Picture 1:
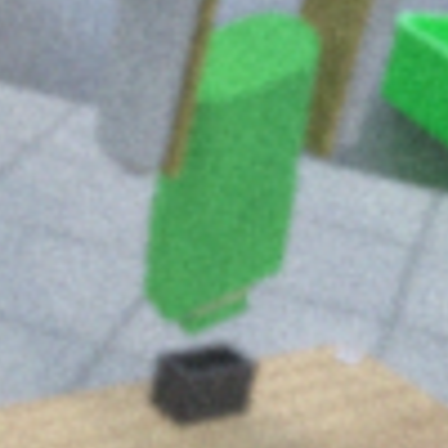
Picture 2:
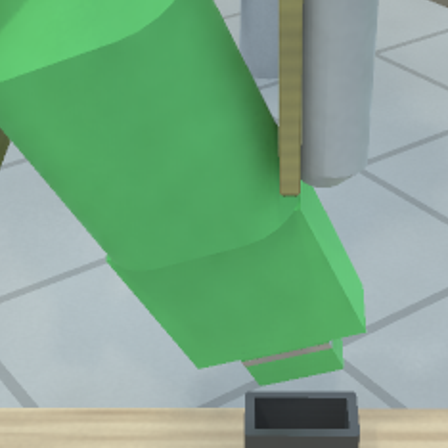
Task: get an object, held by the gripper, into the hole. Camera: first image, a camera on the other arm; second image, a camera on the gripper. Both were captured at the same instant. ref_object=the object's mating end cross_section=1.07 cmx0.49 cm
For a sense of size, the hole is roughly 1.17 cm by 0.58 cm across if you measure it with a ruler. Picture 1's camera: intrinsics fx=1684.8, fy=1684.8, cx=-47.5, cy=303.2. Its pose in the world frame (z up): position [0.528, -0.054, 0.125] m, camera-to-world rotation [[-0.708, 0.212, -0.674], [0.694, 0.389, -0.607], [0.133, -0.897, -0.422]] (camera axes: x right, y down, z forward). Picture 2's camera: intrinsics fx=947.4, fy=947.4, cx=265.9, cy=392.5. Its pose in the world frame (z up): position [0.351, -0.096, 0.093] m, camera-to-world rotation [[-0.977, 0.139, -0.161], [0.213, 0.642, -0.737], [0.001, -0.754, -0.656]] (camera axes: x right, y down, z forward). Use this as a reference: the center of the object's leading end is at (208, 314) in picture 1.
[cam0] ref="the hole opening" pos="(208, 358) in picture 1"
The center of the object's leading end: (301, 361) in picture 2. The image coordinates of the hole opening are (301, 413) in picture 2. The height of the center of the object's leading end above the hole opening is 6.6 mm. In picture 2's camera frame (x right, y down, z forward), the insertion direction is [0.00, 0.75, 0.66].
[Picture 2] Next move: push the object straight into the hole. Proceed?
No. Tilt the object's rear end 21 degrees right and 19 degrees to the far side, pivoting on its tip. Twist it 3 degrees counterclockwise, as seen from its rear end. Shift the object 2.0 mm to the near side. Then push it straight in.
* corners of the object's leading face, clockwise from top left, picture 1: (171, 317), (228, 291), (245, 312), (188, 338)
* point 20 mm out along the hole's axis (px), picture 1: (235, 239)
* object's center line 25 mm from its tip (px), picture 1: (222, 204)
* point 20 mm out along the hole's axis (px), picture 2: (305, 279)
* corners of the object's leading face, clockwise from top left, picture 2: (262, 354), (341, 337), (342, 369), (262, 386)
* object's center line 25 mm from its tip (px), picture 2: (218, 236)
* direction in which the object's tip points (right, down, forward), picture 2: [0.37, 0.48, 0.80]
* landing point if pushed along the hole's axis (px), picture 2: (300, 402)
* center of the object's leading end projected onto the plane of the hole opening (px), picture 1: (200, 353)
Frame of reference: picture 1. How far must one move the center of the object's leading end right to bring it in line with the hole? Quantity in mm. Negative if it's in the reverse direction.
1.5
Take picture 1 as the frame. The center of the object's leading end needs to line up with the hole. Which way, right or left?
right
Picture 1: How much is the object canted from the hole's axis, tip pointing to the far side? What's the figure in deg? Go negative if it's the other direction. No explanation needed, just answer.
28
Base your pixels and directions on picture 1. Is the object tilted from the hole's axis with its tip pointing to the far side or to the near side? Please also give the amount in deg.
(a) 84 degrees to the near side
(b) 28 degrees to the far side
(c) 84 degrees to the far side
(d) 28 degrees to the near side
b
